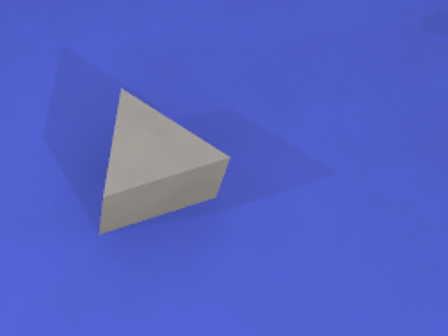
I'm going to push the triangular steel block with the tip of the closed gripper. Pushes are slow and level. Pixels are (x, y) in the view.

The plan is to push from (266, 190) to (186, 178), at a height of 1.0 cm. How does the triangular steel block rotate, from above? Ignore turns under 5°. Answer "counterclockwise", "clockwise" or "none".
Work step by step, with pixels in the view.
In the view, it goes mostly left.
The center of mass is at (147, 167). Projected to the push's height, it's at (146, 172).
The push's line passes through the center of mass.
Pushing left, through the center of mass, slides it with almost no turn.
Answer: none
